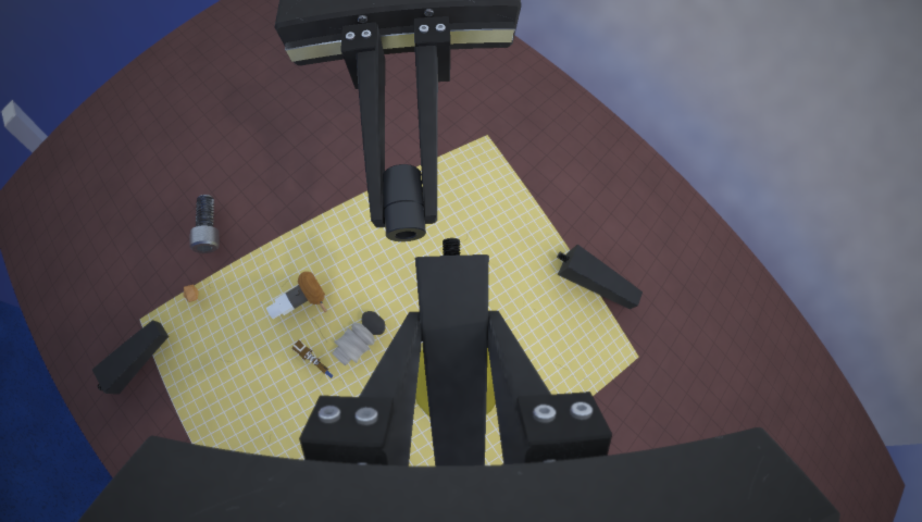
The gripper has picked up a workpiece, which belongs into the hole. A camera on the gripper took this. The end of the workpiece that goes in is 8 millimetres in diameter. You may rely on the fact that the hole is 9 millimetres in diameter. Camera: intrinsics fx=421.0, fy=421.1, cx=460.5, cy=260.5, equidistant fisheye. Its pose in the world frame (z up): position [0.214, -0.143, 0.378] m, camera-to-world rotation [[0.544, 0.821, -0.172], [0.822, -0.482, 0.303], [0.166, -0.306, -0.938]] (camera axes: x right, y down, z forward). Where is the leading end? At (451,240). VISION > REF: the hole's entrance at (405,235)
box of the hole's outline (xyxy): [395, 231, 416, 238]
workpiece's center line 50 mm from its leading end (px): (455,357)
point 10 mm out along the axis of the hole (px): (407,257)
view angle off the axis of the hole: 70°

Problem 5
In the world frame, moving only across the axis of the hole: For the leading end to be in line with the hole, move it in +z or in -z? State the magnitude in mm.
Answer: -z, 4.0 mm

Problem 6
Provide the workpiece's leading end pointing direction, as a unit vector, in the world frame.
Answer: [-0.86, 0.51, 0.03]
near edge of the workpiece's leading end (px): (451,237)

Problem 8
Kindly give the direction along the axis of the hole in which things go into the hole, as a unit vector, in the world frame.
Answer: [-0.89, 0.45, 0.02]
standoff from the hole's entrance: 4.9 mm

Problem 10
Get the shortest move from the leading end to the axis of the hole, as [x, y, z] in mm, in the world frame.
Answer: [-8.7, -17.0, -4.0]
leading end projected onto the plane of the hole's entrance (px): (450,229)

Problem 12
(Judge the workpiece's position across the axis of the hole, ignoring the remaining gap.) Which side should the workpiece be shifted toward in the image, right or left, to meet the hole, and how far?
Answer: Left, 19.4 mm

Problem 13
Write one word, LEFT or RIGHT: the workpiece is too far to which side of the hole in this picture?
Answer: RIGHT

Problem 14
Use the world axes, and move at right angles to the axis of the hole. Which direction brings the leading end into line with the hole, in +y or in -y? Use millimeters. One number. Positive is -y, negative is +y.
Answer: 17.0
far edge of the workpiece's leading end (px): (451,243)
